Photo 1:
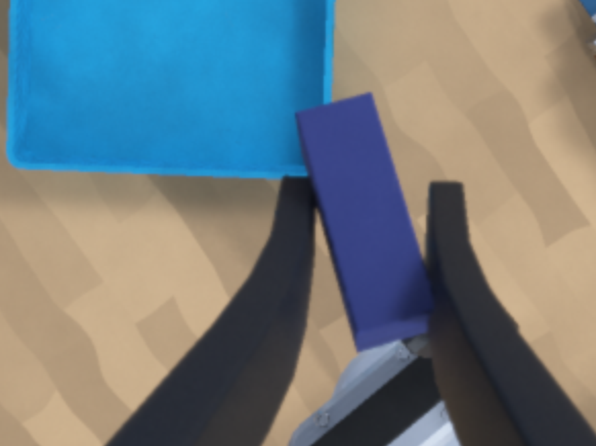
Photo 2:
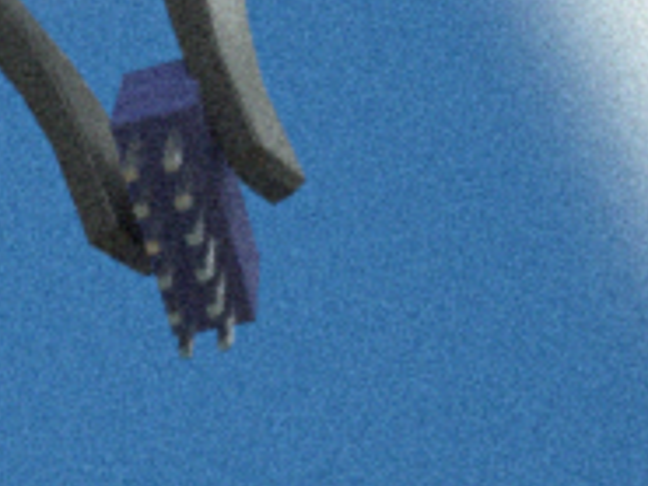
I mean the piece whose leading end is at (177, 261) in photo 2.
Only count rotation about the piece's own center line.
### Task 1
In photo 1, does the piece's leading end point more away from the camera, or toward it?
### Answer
away

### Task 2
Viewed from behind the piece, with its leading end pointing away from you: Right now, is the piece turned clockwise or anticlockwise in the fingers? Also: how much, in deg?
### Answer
18.3° anticlockwise

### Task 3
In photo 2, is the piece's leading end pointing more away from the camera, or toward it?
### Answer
toward
